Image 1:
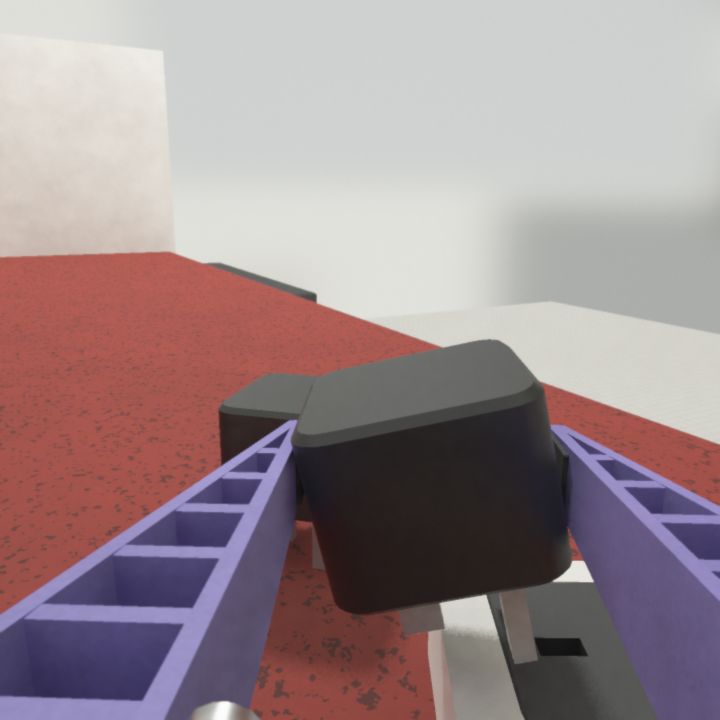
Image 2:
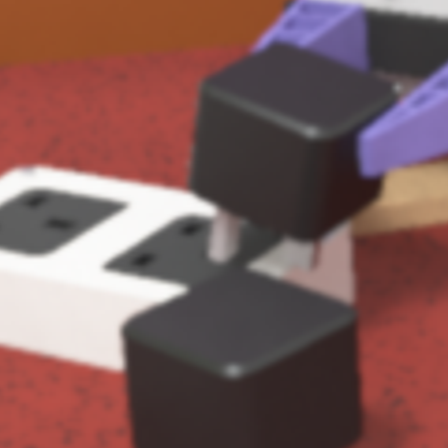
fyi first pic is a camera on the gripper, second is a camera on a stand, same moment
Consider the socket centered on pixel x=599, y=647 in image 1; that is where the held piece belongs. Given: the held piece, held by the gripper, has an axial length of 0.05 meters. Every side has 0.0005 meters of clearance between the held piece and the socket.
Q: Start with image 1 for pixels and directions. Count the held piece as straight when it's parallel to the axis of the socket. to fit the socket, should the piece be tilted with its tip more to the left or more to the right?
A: left
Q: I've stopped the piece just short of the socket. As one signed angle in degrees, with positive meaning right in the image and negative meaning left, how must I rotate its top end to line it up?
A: 13°
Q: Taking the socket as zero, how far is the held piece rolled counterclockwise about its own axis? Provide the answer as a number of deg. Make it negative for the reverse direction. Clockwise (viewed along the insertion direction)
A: -1
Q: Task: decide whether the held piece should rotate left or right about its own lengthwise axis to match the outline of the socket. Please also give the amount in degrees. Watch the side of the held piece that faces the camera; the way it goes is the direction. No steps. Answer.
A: Right, 1°
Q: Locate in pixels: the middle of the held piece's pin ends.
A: (462, 620)
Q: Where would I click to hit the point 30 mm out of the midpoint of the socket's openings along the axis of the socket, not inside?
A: (616, 505)
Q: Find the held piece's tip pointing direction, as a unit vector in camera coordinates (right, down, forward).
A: [0.22, 0.95, 0.23]
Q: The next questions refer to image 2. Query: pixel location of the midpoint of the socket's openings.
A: (197, 249)
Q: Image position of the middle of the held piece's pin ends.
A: (276, 254)
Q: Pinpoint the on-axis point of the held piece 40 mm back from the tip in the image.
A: (296, 118)
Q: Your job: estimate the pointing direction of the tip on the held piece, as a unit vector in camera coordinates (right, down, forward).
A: [-0.17, 0.89, 0.43]
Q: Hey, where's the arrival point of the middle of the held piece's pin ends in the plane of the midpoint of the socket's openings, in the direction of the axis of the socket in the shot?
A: (277, 268)
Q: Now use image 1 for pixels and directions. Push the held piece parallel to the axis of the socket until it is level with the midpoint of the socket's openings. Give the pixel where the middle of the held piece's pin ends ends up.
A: (461, 638)
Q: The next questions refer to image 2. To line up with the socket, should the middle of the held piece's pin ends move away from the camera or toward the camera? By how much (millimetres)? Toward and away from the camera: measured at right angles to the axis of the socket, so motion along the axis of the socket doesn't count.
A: Away, 17 mm
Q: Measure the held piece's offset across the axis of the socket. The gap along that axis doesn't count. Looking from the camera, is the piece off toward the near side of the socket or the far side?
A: Near side
